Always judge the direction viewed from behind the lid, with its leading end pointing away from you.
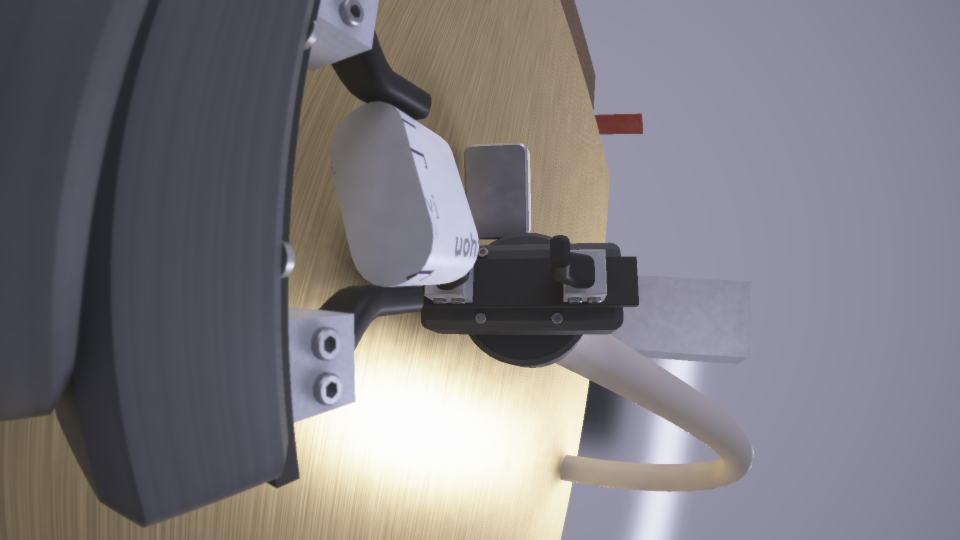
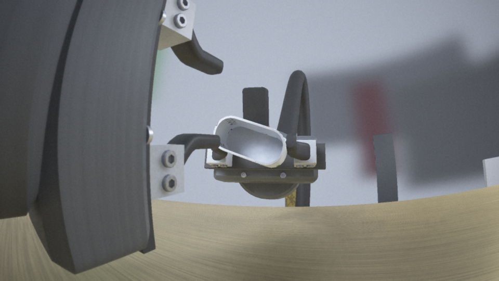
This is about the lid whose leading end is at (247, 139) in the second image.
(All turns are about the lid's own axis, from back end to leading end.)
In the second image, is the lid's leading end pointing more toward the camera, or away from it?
Toward
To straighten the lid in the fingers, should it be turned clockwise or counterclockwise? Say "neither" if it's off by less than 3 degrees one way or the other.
Clockwise
